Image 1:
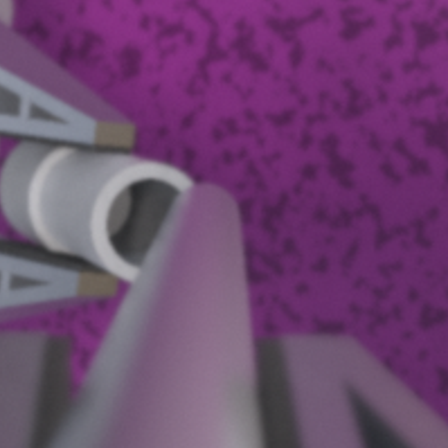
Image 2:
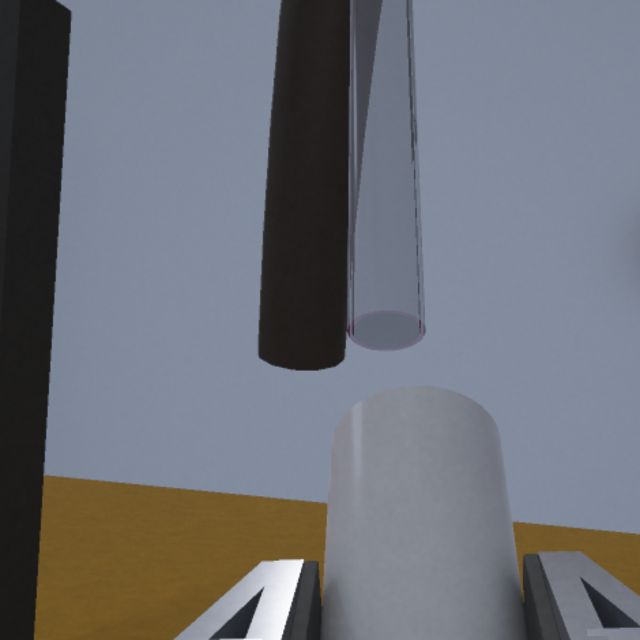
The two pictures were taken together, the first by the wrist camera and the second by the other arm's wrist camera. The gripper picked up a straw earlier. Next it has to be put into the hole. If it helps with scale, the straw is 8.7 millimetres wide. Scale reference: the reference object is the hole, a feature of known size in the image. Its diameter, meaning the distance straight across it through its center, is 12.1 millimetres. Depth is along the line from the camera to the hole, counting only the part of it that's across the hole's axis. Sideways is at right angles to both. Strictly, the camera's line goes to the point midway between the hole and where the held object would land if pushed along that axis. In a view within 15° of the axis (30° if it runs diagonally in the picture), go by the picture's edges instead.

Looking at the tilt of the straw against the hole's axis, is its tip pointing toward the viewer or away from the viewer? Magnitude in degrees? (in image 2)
20° away

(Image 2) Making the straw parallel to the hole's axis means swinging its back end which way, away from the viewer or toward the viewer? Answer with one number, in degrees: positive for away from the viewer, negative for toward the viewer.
20

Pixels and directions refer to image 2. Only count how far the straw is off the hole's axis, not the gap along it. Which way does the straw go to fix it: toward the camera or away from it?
Toward the camera, 1.0 mm.

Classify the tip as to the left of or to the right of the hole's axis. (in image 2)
left

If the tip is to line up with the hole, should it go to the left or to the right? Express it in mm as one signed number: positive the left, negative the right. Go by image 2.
-2.7

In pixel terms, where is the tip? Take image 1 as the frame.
(204, 218)

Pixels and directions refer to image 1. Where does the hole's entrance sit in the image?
(149, 223)

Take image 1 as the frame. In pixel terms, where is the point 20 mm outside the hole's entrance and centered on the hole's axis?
(197, 242)

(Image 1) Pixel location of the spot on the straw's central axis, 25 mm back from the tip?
(200, 237)

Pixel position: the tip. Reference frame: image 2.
(386, 331)

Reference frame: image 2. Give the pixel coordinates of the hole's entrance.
(416, 448)

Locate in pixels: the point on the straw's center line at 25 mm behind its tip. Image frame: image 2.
(383, 158)

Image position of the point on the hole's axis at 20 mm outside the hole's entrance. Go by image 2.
(410, 317)

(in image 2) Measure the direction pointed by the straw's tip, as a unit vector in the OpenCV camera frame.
[0.01, 0.86, -0.51]

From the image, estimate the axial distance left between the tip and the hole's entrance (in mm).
18.9

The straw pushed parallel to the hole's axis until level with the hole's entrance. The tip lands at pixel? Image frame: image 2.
(387, 456)

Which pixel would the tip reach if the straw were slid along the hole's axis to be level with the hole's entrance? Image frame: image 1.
(158, 203)
